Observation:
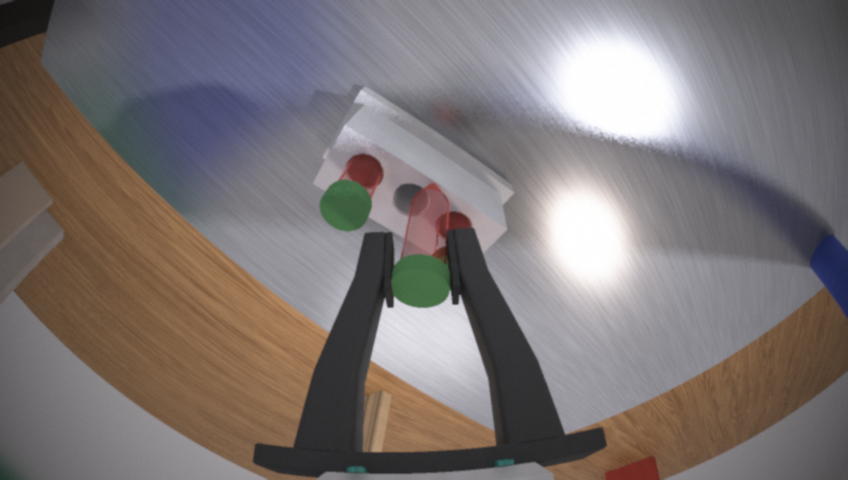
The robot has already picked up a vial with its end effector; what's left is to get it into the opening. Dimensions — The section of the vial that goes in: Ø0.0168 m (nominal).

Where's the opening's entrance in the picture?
(410, 200)

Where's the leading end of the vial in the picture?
(432, 186)

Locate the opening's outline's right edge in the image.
(427, 203)

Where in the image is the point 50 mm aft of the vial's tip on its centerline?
(423, 261)

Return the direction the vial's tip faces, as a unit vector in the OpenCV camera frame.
[0.10, -0.64, 0.76]

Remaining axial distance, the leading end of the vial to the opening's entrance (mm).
0.3 mm

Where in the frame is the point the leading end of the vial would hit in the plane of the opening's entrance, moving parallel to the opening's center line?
(432, 186)

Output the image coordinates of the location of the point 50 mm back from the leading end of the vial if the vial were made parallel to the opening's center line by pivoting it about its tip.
(423, 251)

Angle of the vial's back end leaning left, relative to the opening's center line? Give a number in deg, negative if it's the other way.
-1

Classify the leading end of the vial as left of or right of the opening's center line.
right

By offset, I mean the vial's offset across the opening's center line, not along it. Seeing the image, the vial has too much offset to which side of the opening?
The right

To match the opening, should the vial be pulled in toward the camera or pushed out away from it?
Pushed out

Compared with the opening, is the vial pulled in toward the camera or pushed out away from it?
Pulled in

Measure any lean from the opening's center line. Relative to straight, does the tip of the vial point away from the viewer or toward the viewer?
toward

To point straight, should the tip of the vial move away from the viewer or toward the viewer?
away

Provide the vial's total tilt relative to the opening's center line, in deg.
5°

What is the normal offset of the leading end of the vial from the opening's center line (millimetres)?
13.6 mm
